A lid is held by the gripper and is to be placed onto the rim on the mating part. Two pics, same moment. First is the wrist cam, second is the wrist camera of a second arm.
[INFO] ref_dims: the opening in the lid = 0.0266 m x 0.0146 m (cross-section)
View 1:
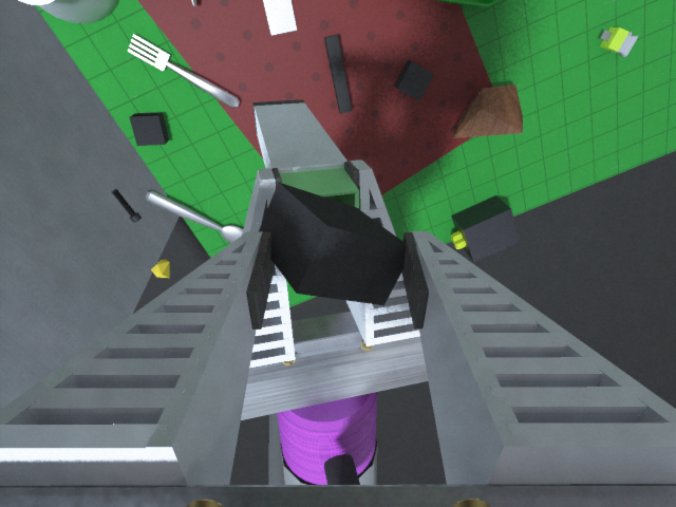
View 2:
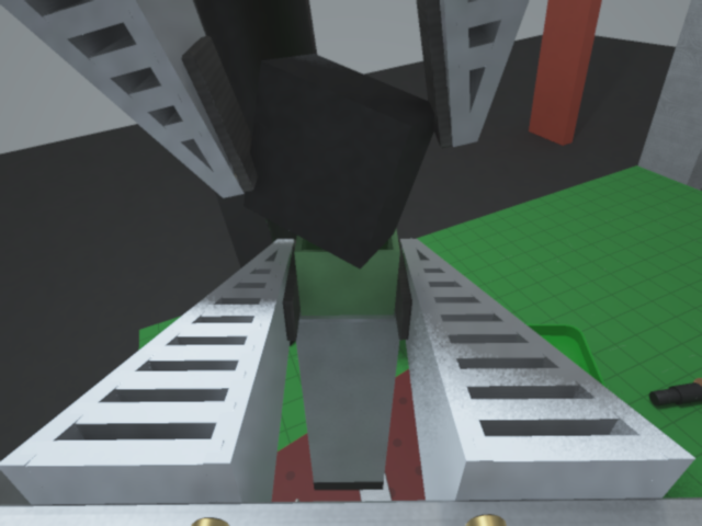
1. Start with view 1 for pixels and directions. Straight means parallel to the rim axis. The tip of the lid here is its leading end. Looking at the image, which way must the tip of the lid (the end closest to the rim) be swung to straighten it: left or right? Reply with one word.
right

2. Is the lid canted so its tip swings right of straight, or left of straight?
Left

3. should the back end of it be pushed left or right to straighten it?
left

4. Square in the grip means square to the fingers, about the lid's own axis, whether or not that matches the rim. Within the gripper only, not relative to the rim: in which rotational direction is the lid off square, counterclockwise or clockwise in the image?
Clockwise

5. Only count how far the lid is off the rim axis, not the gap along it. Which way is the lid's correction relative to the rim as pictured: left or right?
Right

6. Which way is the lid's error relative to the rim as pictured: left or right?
Left

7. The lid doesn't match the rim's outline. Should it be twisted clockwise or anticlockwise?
anticlockwise

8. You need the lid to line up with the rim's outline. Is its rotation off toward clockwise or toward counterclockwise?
It's off toward clockwise.

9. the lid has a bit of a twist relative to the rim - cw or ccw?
cw
